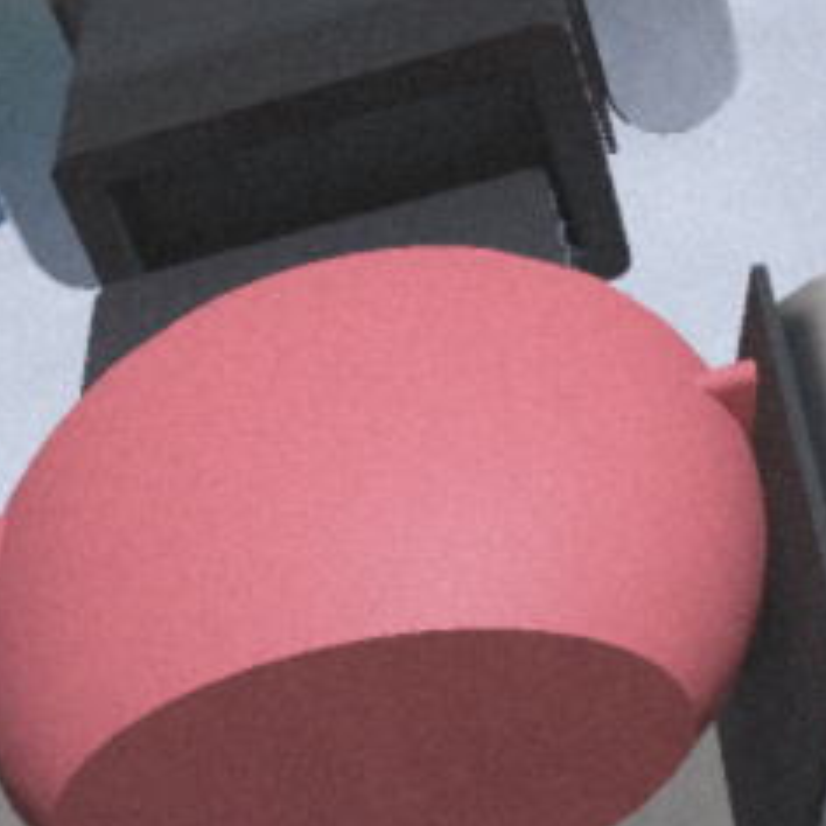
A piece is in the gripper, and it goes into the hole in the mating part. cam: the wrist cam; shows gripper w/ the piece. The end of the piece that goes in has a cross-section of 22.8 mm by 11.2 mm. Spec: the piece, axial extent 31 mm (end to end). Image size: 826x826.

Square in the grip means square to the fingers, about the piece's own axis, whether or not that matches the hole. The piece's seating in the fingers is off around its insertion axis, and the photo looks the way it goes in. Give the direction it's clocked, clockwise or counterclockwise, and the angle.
counterclockwise, 16°
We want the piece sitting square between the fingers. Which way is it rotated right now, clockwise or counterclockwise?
Right now it's rotated counterclockwise, by 16°.
